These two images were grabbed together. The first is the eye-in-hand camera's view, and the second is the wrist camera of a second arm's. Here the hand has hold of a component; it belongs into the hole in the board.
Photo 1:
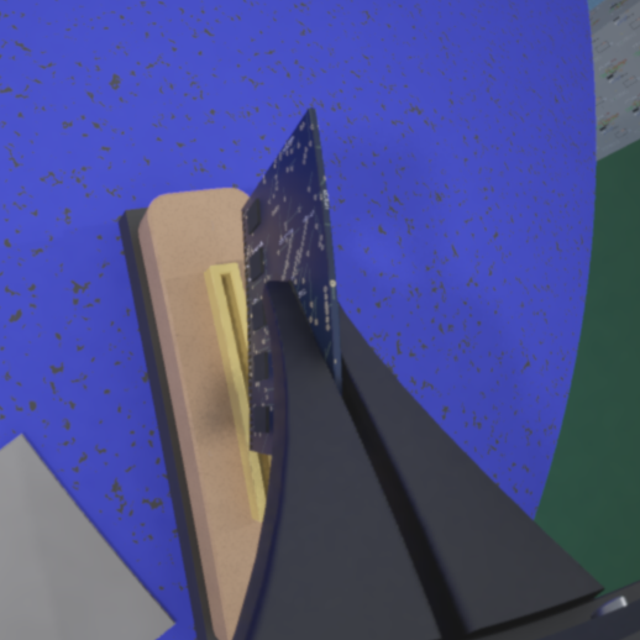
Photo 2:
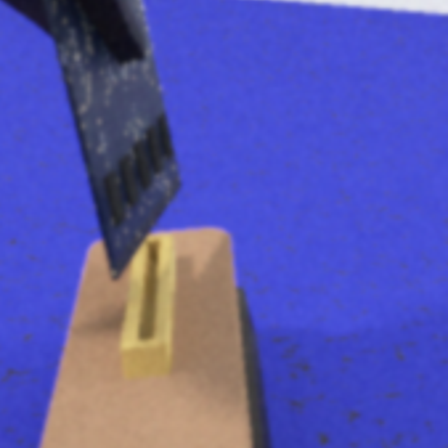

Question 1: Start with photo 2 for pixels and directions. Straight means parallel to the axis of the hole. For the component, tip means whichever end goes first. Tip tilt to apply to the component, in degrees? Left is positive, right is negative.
+6°

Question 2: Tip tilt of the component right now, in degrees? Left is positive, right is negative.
-6°

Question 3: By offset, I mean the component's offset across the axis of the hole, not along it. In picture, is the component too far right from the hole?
Yes

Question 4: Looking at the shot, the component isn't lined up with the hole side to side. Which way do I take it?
Left

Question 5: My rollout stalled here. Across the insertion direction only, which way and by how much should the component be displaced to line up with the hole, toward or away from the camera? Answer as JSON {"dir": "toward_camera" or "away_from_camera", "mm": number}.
{"dir": "toward_camera", "mm": 19}
